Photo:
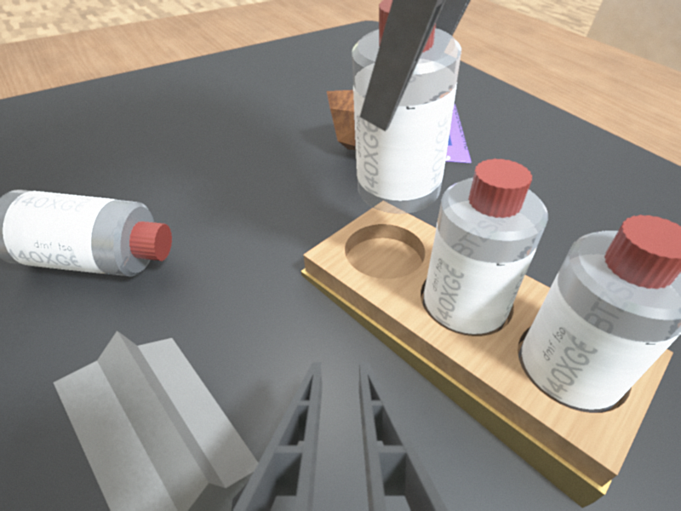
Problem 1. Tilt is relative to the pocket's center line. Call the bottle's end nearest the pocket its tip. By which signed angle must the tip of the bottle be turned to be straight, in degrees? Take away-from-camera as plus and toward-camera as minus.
-5°
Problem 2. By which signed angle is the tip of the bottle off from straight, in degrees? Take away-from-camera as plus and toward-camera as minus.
+5°
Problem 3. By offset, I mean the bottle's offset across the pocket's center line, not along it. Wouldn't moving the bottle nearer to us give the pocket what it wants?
Yes
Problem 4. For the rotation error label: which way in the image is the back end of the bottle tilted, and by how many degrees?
Left, 2°
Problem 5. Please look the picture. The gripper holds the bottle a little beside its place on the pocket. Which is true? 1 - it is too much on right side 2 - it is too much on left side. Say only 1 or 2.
1
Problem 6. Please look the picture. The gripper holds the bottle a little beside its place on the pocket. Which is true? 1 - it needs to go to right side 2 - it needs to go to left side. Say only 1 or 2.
2
